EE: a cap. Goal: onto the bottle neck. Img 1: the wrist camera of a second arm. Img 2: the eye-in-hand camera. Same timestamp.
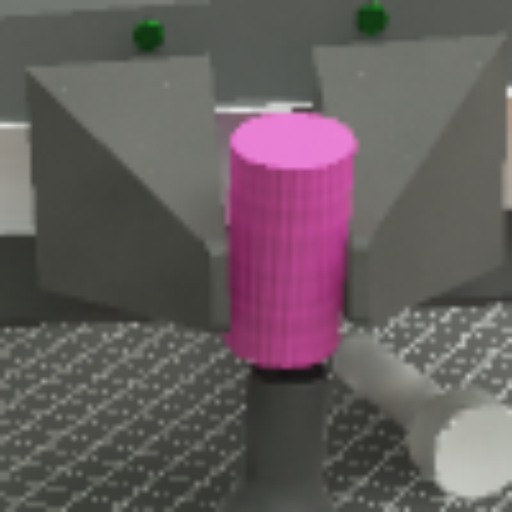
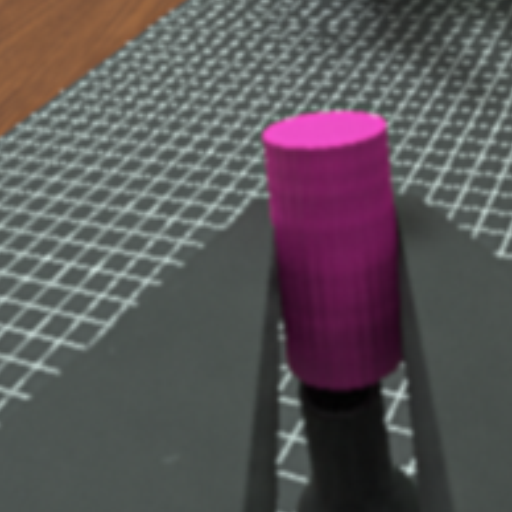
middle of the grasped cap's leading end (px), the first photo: [281, 336]
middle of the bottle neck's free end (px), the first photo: [289, 370]
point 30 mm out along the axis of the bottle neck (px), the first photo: [306, 159]
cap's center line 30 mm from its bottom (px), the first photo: [292, 141]
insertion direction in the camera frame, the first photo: [0.02, 0.93, 0.37]
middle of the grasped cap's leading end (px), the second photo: [346, 355]
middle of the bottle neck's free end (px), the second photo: [339, 385]
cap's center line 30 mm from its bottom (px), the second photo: [324, 130]
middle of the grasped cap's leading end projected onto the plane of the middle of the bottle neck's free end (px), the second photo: [350, 385]
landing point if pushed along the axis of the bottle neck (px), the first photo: [278, 369]
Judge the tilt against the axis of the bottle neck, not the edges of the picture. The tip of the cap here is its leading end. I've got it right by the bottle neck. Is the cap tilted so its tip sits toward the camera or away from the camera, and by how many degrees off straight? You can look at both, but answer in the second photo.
Tip toward the camera, 14°
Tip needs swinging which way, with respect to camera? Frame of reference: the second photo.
Away from the camera.
